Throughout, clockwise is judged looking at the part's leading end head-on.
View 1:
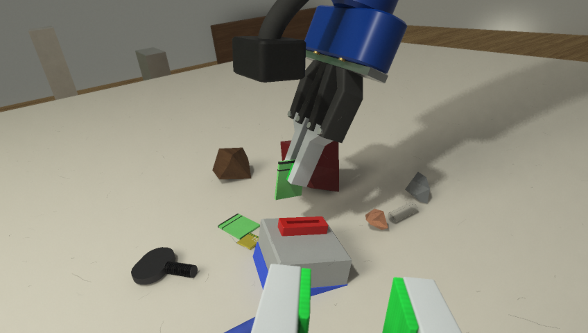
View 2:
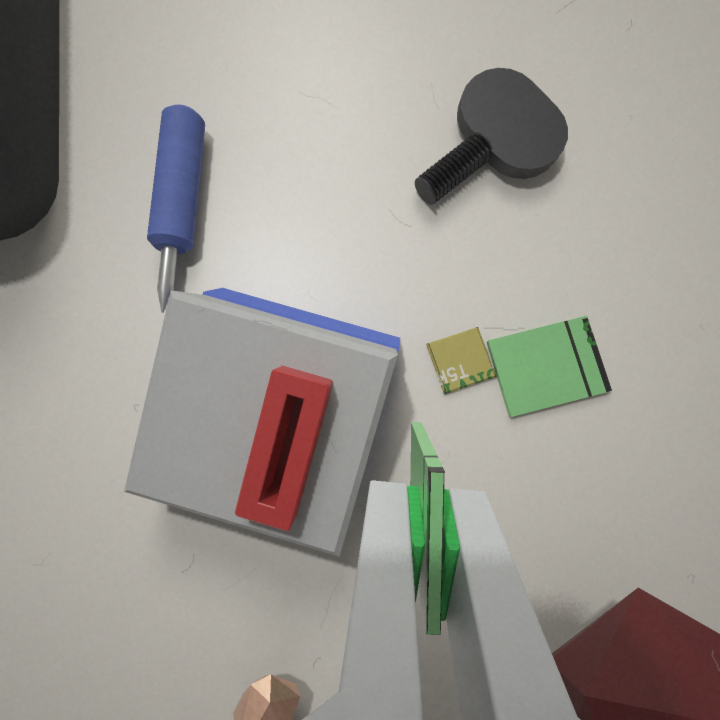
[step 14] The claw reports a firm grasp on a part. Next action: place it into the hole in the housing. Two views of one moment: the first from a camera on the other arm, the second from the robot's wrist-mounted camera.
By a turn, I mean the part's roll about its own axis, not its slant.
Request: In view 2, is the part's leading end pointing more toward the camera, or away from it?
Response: away
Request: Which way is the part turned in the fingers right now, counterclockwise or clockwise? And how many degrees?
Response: clockwise, 4.6 degrees
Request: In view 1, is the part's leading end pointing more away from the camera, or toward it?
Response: away
